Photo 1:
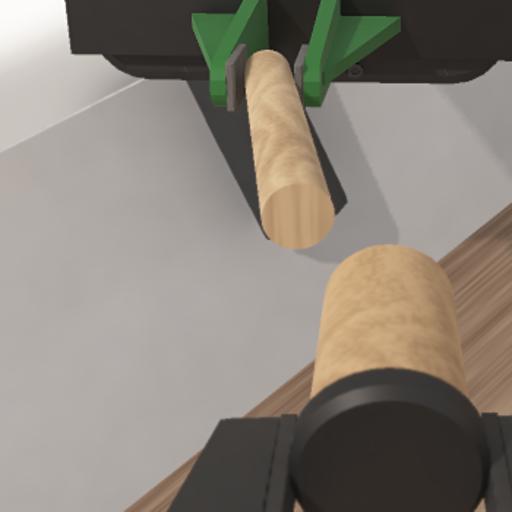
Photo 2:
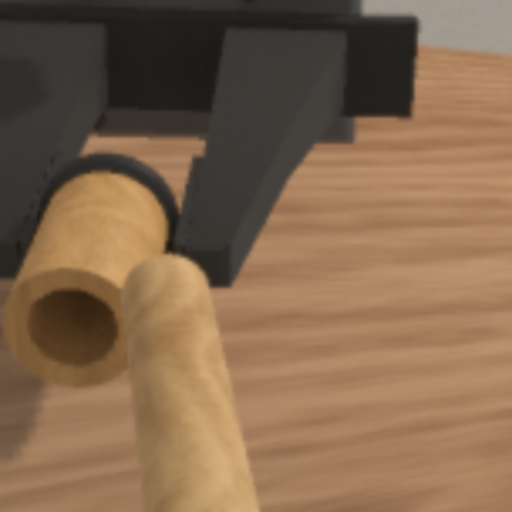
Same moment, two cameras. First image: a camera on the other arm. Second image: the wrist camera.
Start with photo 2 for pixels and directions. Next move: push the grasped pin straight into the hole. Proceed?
Not yet. Swing the grasped pin's tail end 10 degrees to the left and 4 degrees further from the camera, pivoting on its tip. Shift the grasped pin 10.3 mm to the left and 13.7 mm further from the camera. Then guide it straight in.
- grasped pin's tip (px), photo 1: [298, 216]
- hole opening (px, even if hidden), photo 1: [389, 302]
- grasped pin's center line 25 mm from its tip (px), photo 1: [285, 156]
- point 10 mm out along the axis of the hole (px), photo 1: [388, 269]
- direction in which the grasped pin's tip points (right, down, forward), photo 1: [0.20, 0.36, -0.91]
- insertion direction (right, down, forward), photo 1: [0.01, 0.35, -0.94]
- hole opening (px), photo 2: [72, 329]
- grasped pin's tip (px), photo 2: [165, 293]
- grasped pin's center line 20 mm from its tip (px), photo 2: [179, 378]
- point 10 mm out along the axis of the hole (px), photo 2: [58, 369]
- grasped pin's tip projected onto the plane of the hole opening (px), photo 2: [171, 265]
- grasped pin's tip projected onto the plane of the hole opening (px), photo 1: [293, 238]
